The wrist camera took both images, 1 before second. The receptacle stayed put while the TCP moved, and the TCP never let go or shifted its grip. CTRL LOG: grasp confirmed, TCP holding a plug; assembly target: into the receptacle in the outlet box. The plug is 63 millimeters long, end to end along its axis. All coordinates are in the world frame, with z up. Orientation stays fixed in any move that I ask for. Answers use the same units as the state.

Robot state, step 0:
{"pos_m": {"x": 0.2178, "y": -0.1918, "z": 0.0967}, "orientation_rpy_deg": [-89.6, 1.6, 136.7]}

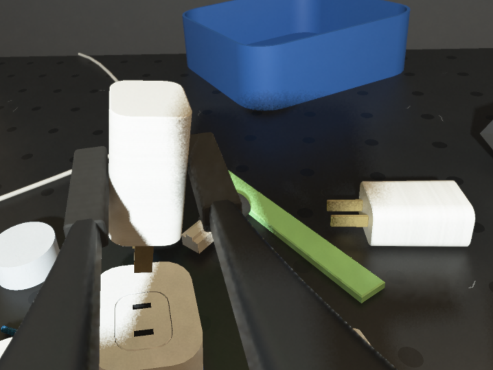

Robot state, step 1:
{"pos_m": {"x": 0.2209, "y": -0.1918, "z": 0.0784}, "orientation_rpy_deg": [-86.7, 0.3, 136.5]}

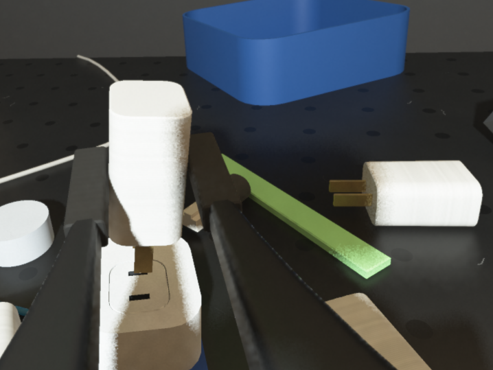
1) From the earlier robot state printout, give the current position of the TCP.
{"x": 0.2209, "y": -0.1918, "z": 0.0784}

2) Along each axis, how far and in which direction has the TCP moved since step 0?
{"x": 0.0031, "y": 0.0000, "z": -0.0183}
